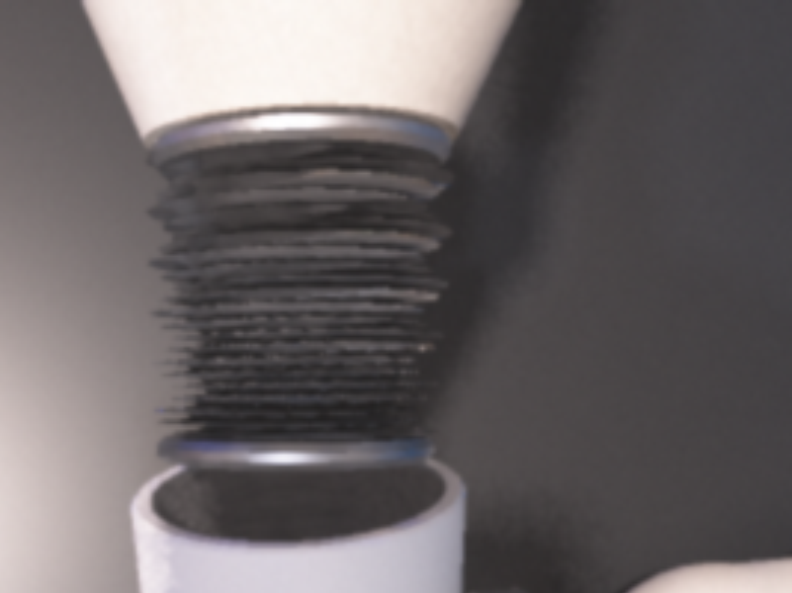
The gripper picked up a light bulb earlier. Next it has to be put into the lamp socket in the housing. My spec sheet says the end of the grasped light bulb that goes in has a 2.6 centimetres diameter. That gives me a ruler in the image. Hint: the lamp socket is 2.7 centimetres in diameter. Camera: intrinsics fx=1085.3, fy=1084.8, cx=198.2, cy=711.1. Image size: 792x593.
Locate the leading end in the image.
[293, 459]
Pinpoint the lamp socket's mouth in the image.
[295, 488]
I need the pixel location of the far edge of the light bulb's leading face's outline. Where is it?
[292, 451]
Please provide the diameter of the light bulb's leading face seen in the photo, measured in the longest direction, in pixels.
261 px
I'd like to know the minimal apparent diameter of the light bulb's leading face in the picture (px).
19 px
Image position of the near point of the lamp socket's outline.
[297, 542]
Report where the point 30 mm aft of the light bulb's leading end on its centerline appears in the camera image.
[300, 86]
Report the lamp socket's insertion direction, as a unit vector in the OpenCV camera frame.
[0.08, 0.87, 0.49]
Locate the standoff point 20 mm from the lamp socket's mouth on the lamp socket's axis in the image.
[287, 254]
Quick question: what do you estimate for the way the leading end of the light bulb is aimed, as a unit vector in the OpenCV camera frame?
[0.01, 0.96, 0.29]
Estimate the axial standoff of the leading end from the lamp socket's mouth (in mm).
2.8 mm
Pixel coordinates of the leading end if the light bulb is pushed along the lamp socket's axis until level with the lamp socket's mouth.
[294, 489]
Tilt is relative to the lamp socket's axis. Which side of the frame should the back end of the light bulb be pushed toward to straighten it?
Left
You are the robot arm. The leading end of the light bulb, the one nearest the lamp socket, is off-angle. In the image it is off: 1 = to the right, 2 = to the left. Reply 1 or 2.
2
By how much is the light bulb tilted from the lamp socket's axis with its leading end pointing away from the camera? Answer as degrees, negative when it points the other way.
-13
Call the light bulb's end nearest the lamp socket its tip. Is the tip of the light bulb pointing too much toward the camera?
Yes
